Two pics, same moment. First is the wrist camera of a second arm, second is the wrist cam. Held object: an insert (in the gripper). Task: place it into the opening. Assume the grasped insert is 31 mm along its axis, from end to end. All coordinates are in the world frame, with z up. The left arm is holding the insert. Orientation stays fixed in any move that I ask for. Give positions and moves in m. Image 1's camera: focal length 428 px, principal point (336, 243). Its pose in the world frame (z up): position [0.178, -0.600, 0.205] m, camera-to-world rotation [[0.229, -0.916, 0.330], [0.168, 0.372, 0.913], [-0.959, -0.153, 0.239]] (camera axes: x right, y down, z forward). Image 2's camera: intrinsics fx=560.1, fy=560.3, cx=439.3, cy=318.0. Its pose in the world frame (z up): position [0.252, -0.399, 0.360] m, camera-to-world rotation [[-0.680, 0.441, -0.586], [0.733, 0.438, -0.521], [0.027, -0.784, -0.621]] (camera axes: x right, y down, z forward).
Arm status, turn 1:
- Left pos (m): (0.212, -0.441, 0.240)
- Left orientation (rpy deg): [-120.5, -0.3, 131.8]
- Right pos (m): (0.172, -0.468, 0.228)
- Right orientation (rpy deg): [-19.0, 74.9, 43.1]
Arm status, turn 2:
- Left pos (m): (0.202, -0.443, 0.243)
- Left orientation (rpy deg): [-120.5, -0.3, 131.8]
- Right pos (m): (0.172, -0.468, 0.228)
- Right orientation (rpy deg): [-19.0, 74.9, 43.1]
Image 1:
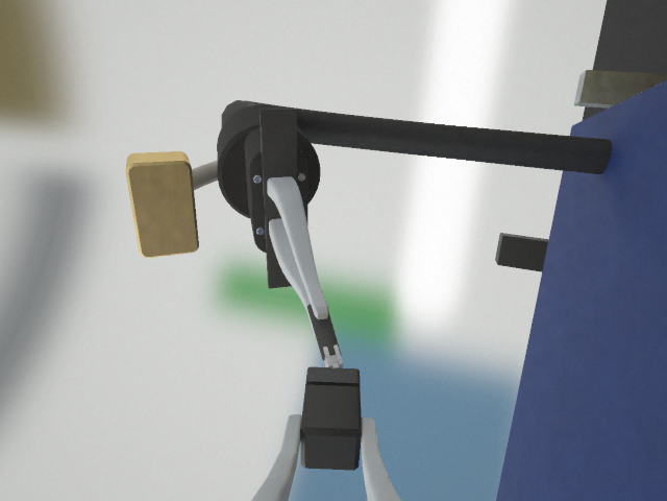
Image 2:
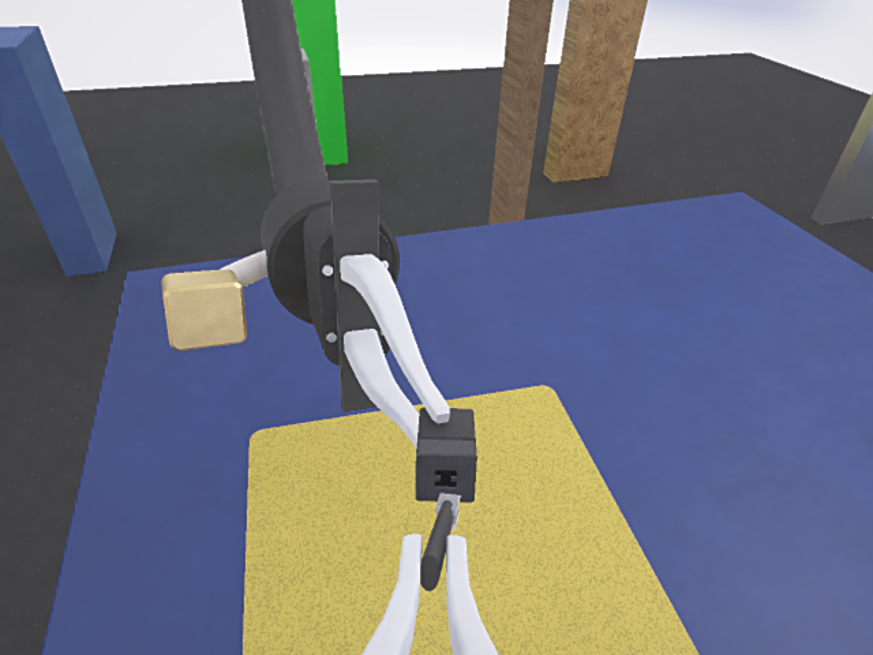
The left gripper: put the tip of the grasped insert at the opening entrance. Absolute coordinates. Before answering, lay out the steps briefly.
Now at (0.202, -0.443, 0.243)
Move by (-0.005, -0.006, -0.002)
x: 0.202 - 0.005 = 0.197
y: -0.443 - 0.006 = -0.449
z: 0.243 - 0.002 = 0.241
Answer: (0.197, -0.449, 0.241)
